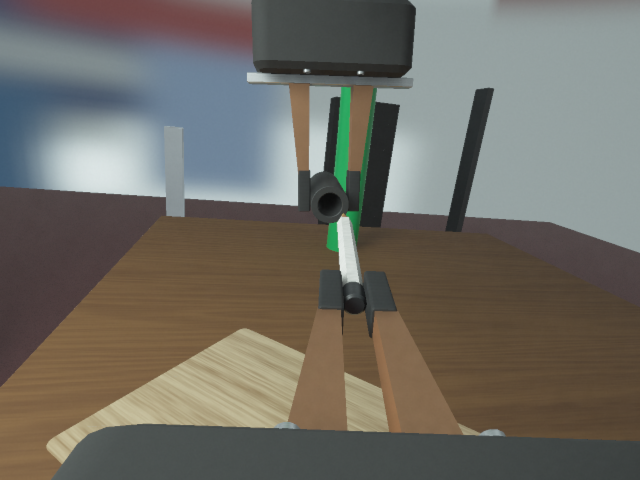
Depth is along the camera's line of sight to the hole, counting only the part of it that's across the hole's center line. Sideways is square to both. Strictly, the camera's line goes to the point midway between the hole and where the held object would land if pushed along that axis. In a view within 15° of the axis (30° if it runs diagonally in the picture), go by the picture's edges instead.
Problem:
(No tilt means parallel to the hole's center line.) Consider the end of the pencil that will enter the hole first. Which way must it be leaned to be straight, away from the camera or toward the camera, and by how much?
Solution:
Toward the camera, 3°
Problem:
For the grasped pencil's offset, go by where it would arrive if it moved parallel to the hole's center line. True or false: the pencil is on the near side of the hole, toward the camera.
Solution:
False
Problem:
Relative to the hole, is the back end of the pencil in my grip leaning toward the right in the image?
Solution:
No
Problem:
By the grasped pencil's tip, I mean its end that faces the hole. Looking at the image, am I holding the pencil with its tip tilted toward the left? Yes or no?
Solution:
No
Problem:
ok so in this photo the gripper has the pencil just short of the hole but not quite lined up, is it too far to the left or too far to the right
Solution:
too far to the right
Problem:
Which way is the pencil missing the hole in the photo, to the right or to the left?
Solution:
It's missing it to the right.
